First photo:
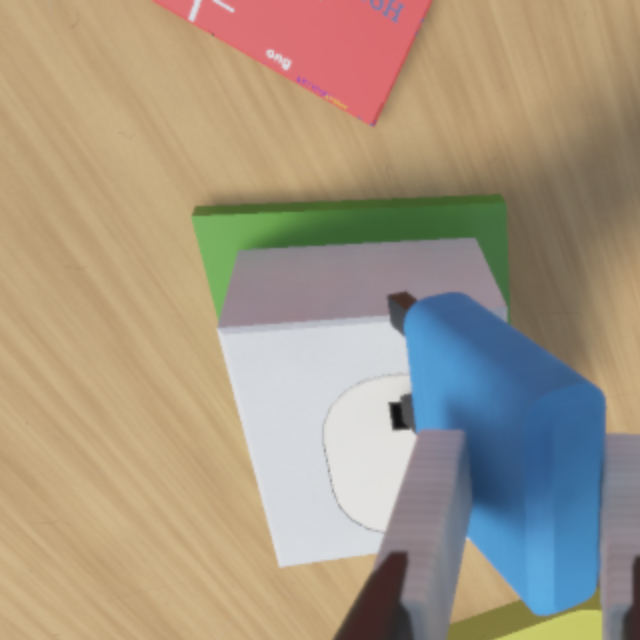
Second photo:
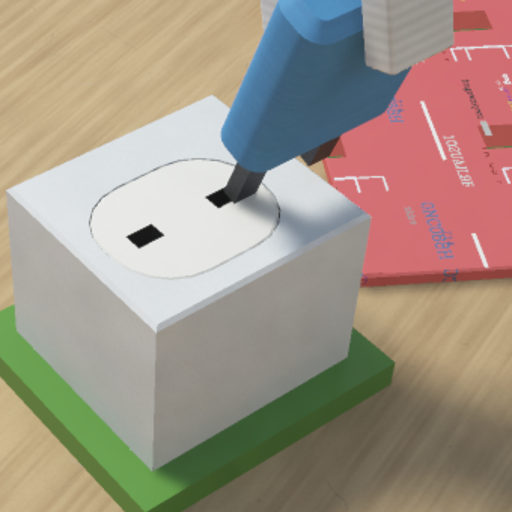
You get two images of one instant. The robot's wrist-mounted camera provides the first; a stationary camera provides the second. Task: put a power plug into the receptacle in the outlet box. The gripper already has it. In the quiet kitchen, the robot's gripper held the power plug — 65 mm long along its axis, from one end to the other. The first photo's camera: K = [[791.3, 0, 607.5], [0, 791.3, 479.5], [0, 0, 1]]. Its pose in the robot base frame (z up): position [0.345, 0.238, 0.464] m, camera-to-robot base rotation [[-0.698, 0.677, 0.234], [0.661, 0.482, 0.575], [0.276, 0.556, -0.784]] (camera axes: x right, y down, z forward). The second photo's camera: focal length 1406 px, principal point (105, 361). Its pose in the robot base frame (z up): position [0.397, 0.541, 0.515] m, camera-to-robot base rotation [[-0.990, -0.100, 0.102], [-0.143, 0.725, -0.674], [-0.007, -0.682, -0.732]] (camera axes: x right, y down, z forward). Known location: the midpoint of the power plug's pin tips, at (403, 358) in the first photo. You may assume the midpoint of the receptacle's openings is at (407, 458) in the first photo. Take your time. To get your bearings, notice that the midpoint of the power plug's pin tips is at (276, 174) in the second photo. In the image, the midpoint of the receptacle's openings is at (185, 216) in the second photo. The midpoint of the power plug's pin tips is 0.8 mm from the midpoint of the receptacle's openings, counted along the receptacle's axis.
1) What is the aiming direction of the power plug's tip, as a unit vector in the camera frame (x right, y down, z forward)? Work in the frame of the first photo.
[-0.58, -0.48, 0.66]
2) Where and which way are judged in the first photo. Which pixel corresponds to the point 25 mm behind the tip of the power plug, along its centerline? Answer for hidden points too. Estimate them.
(458, 409)
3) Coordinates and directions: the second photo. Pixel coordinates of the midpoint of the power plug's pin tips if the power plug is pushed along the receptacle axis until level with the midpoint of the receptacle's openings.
(276, 177)
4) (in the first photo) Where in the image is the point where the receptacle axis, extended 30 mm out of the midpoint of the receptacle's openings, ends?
(419, 541)
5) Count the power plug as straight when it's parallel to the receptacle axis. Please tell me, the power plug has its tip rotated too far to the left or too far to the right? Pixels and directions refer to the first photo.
Too far to the left.
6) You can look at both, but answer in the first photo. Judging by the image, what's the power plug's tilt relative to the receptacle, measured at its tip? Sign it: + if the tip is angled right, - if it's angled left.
-19°
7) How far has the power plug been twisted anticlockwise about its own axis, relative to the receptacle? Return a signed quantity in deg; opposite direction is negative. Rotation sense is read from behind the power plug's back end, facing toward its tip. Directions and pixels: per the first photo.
0
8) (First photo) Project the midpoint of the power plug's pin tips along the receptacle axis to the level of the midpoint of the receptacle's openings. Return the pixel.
(403, 356)
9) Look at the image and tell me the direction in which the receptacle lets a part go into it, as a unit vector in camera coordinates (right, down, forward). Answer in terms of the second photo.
[0.01, 0.68, 0.73]
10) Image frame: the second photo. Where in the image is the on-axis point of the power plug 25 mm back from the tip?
(312, 106)
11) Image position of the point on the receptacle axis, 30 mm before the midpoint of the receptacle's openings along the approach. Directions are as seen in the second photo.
(190, 104)
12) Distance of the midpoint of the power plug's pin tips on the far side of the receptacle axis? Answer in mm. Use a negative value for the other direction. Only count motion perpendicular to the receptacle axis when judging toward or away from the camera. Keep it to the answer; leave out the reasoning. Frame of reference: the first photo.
-24.7
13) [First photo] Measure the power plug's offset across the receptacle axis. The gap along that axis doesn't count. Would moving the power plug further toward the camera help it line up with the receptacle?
No
